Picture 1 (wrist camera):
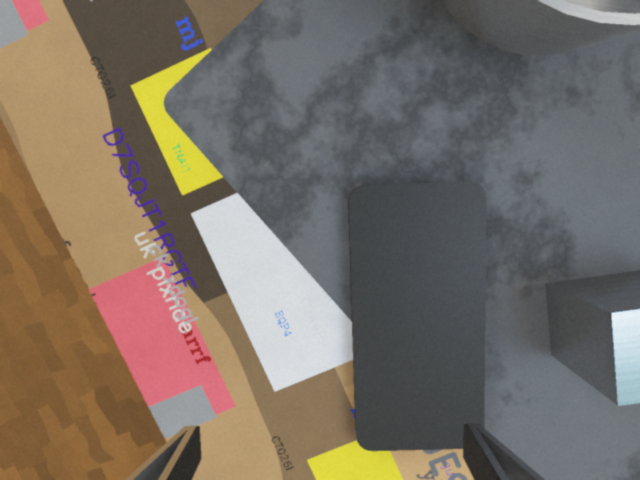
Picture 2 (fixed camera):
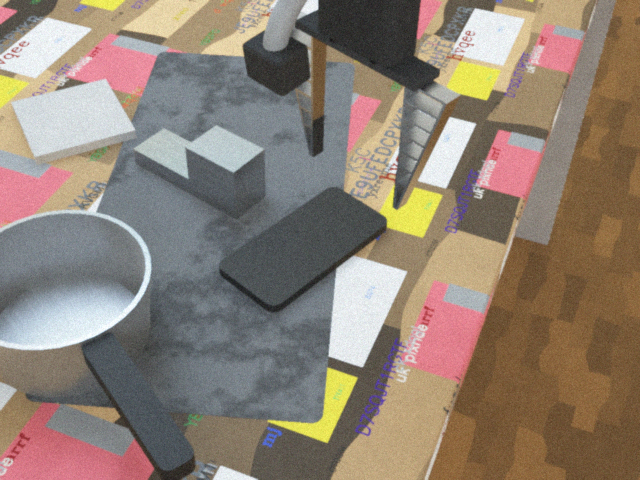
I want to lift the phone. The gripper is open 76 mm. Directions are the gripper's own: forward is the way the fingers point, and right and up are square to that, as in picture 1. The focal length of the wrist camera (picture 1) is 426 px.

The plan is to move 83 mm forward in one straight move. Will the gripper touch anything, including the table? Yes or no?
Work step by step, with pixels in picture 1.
Path of the gripper's tip: (331, 441) to (329, 339)
Height above the table: 98 mm to 14 mm
Nothing is in the way.
Answer: No
